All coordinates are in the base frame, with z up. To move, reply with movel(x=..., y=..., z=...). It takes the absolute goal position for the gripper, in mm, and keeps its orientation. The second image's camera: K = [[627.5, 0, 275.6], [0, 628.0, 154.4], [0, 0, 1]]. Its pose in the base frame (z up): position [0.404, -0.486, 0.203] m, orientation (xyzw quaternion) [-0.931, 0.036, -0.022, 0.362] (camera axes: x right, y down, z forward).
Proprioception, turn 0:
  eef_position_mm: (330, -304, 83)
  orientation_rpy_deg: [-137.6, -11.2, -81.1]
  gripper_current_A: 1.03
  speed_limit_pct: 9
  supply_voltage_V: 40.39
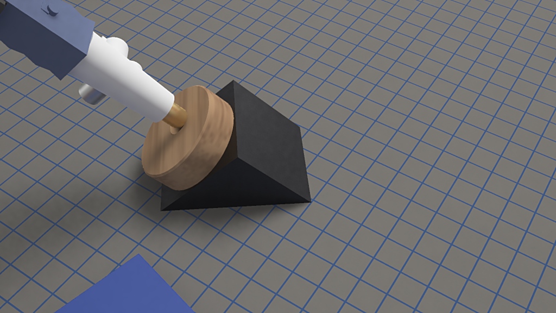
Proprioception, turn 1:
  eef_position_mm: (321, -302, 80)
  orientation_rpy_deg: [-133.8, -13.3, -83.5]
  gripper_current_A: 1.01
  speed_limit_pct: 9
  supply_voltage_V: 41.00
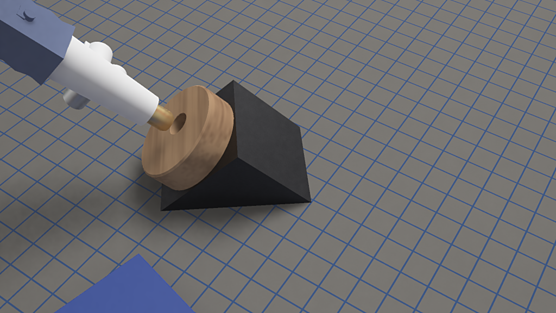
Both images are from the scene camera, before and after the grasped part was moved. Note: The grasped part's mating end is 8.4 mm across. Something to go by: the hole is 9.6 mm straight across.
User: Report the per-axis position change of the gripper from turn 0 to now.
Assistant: (-9, 2, -3)
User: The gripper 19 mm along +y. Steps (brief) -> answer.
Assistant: Now at (321, -302, 80)
Move by (0, 19, 0)
x: 321 + 0 = 321
y: -302 + 19 = -283
z: 80 + 0 = 80
Final answer: movel(x=321, y=-283, z=80)
